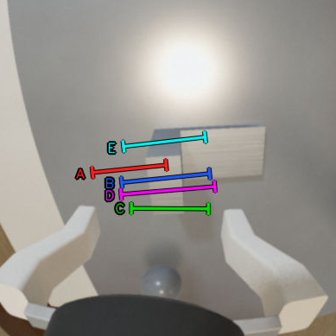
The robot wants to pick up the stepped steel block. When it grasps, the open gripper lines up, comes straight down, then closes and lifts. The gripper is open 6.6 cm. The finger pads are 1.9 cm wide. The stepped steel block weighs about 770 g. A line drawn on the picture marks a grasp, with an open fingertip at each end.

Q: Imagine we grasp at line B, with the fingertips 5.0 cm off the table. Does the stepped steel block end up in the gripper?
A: Yes
